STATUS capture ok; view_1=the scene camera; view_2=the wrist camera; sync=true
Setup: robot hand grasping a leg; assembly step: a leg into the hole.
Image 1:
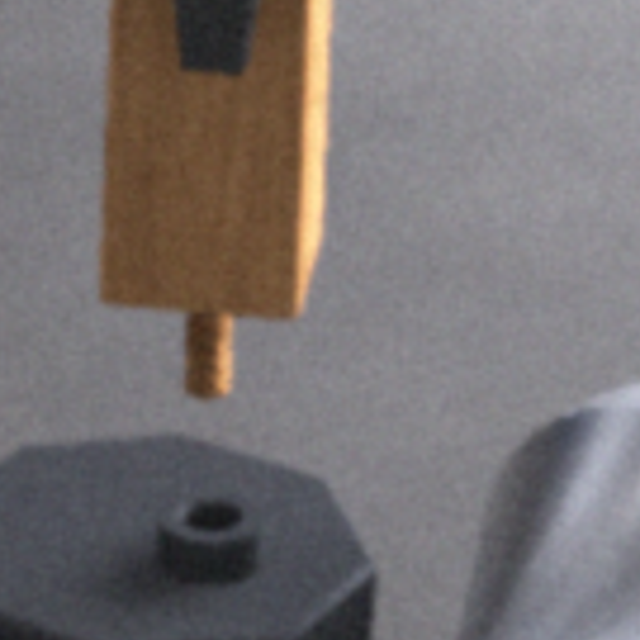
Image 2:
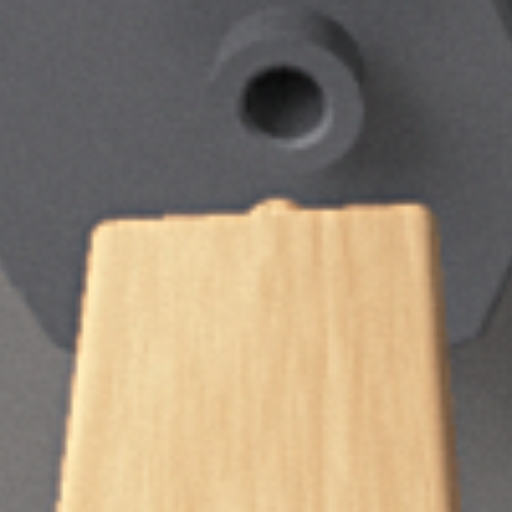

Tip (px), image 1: [205, 389]
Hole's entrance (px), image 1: [210, 515]
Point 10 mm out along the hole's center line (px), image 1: [214, 449]
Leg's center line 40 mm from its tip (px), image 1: [217, 108]
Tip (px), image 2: [278, 229]
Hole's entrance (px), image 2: [285, 107]
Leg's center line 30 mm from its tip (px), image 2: [275, 449]
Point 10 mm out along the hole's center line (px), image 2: [278, 161]
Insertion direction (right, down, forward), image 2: [-0.01, -0.55, 0.83]
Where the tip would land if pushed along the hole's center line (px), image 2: [293, 122]
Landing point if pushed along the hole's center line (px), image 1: [198, 516]
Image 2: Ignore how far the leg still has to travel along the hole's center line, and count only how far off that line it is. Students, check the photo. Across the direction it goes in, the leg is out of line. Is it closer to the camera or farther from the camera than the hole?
Farther
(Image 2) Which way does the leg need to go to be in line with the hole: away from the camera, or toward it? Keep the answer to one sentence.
It needs to go toward the camera.
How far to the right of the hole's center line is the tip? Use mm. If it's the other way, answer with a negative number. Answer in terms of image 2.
0.9
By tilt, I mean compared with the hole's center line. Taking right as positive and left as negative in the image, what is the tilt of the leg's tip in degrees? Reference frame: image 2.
-4°
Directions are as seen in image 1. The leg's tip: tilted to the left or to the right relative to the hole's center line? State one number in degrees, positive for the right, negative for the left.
1
